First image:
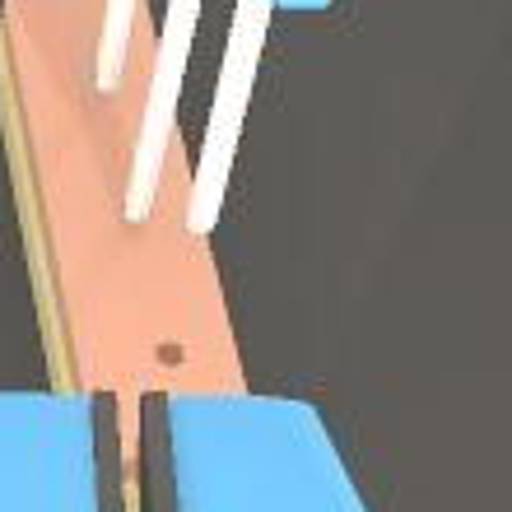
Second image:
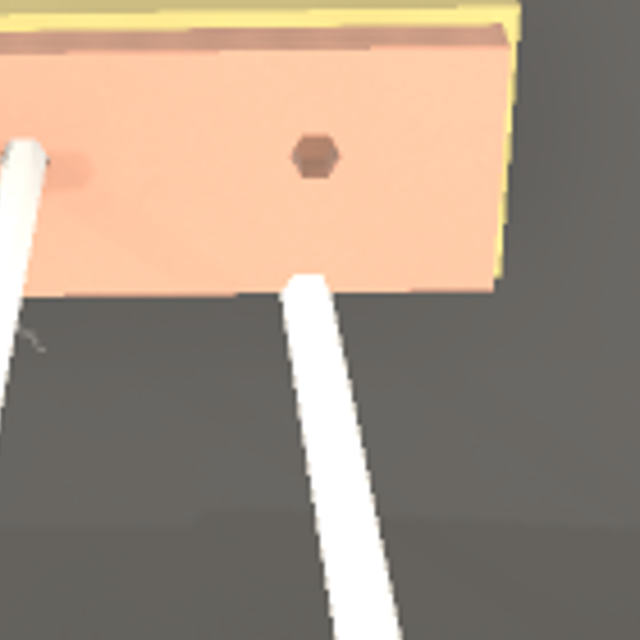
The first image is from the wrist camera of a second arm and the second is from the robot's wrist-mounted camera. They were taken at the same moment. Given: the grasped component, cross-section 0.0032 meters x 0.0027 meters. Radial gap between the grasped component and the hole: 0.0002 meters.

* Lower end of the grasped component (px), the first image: [200, 223]
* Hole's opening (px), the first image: [169, 353]
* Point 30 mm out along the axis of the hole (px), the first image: [217, 184]
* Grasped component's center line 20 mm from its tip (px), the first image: [230, 103]
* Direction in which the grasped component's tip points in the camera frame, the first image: [-0.03, 0.56, 0.83]
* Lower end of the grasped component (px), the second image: [305, 292]
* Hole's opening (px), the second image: [315, 156]
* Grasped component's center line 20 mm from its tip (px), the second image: [337, 468]
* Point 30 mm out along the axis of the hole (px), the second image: [336, 353]
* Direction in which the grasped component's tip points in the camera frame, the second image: [-0.04, -0.60, 0.80]
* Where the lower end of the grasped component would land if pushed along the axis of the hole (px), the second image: [294, 156]
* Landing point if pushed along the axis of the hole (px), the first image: [167, 342]
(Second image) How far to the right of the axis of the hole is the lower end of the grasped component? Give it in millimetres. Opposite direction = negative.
-1.5
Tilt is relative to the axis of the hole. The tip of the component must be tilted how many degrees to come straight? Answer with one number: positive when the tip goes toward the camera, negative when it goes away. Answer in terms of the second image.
-2.4°
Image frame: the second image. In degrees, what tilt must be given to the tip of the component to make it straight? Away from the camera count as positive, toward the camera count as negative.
+2.4°
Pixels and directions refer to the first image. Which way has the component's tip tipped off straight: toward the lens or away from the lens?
Away from the lens, by 3.4°.
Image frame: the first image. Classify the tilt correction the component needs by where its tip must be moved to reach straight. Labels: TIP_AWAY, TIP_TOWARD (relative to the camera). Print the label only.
TIP_TOWARD
